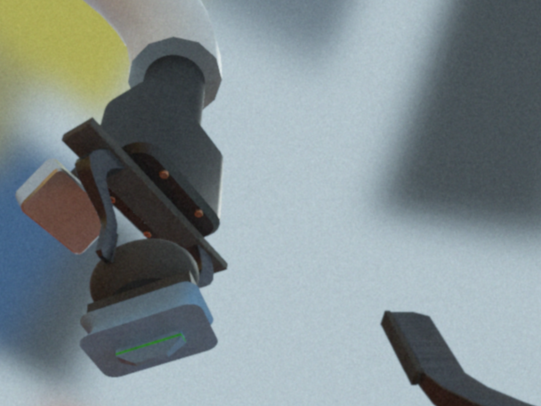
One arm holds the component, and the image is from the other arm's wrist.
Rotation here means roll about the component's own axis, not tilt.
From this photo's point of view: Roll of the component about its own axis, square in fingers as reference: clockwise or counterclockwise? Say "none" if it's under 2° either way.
clockwise
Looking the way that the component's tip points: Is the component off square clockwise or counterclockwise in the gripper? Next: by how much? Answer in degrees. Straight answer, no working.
counterclockwise, 15°
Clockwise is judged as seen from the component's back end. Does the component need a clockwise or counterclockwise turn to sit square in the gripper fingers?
clockwise
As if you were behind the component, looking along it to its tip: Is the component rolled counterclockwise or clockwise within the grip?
counterclockwise
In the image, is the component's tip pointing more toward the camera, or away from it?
toward
